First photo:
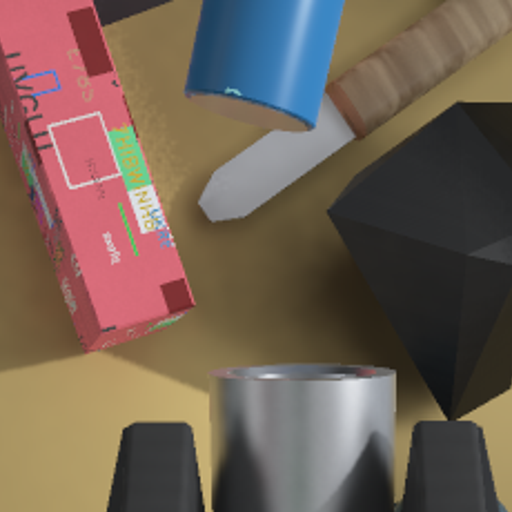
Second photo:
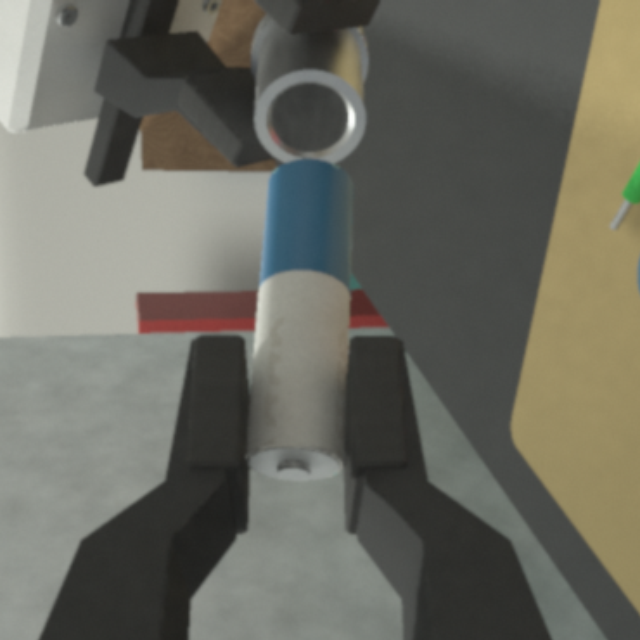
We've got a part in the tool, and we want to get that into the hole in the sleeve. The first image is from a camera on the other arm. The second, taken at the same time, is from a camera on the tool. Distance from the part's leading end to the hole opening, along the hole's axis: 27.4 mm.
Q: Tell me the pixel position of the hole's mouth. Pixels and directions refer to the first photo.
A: (302, 371)
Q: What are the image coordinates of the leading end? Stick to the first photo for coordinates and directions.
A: (249, 114)
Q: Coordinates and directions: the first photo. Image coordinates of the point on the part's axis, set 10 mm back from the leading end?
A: (270, 16)
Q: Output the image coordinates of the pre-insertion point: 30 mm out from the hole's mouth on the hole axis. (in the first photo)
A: (300, 91)
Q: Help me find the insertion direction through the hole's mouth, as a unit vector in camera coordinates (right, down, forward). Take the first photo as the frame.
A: [0.00, 0.97, 0.23]
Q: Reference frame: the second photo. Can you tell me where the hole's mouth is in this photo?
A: (310, 121)
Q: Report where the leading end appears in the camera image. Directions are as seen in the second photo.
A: (310, 185)
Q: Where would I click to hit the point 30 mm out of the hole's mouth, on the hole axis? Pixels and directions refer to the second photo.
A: (310, 223)
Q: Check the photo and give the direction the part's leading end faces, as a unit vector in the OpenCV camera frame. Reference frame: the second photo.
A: [0.05, -0.91, 0.41]
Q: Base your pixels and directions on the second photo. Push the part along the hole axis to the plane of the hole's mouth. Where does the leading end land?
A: (310, 93)
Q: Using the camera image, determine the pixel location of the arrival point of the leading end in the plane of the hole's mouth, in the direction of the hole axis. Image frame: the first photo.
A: (253, 373)
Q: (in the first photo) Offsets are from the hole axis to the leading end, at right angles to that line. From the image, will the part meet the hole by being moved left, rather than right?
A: No
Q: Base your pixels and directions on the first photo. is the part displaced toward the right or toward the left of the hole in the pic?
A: toward the left
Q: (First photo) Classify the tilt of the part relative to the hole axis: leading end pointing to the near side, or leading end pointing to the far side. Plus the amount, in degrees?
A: Near side, 2°
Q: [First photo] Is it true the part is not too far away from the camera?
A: Yes
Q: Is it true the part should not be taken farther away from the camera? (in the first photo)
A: No
